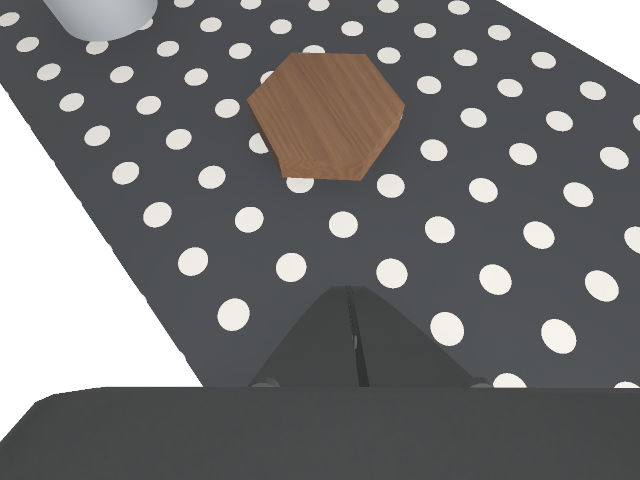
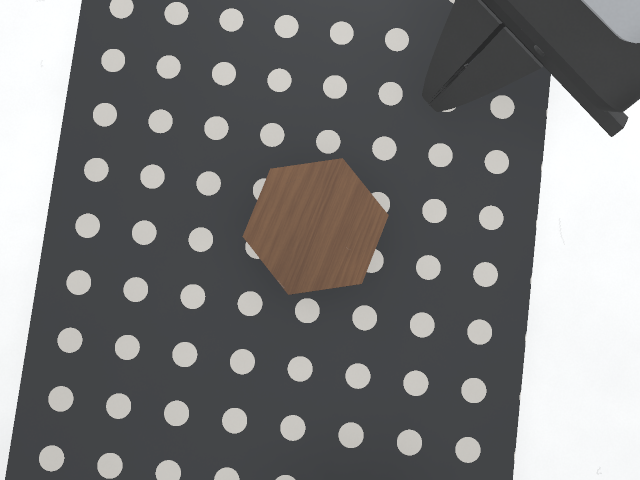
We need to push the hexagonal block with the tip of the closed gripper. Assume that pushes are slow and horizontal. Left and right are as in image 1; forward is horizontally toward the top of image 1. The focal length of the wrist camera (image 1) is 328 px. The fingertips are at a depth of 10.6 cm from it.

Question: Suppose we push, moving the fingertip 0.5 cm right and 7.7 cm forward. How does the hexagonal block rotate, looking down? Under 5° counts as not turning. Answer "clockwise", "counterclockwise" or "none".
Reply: counterclockwise
